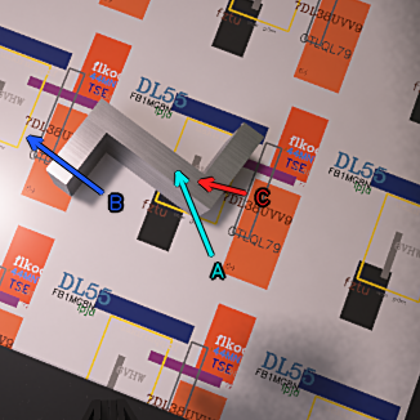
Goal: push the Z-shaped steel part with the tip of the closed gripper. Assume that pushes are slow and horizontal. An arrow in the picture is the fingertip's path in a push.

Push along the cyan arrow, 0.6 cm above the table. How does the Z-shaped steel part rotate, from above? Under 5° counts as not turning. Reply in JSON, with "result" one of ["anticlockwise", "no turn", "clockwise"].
{"result": "anticlockwise"}

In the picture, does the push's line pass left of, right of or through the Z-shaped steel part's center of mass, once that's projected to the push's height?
Right of it

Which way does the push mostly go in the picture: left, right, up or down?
up
